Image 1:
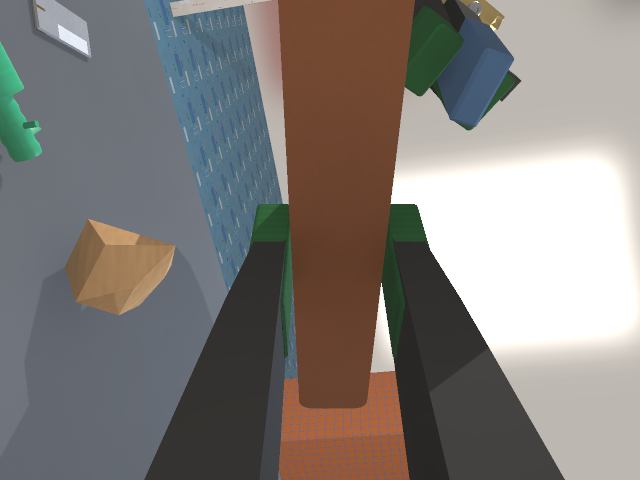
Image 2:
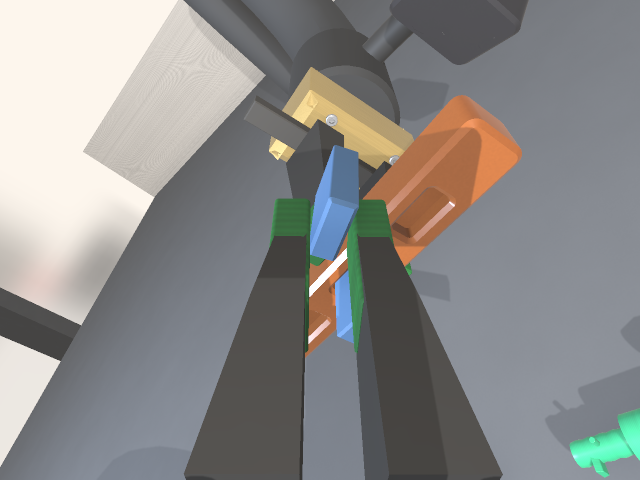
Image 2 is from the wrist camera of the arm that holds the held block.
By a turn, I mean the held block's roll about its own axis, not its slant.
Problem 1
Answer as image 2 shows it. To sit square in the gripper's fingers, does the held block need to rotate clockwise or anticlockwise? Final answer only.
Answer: Anticlockwise
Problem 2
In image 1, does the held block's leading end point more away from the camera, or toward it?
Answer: Toward
